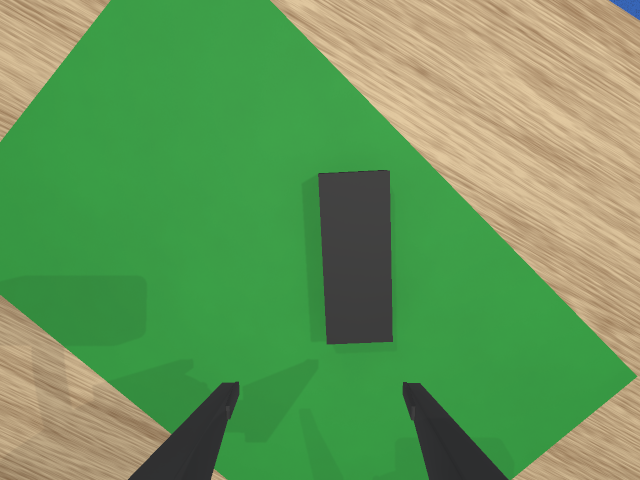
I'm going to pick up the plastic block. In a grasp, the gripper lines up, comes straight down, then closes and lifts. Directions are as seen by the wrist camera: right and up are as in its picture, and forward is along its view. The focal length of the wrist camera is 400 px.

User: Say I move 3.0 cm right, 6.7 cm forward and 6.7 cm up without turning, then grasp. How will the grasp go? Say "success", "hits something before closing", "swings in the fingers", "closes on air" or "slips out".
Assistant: success

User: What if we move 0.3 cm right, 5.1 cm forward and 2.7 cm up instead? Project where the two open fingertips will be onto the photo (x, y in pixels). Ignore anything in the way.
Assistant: (263, 306) and (389, 306)

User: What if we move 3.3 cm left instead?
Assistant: (163, 387) and (326, 387)

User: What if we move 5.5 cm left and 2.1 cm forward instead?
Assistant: (134, 371) and (278, 371)

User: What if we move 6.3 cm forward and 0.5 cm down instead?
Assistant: (261, 357) and (380, 357)
